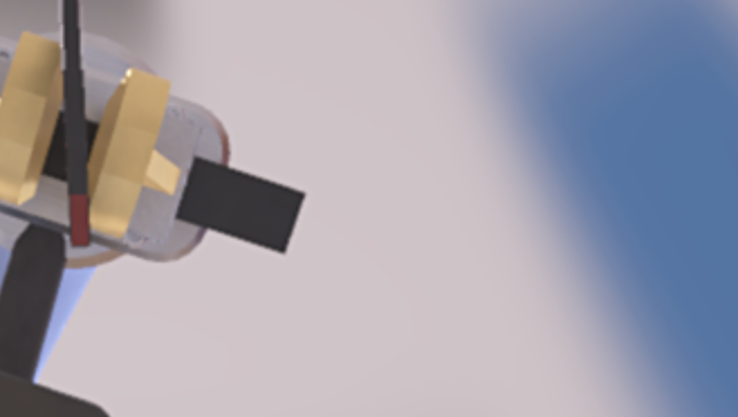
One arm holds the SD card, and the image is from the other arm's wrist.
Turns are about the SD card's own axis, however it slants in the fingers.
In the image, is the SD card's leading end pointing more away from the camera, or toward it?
toward
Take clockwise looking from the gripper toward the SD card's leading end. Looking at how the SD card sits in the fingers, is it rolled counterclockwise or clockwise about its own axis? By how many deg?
19.9 degrees clockwise
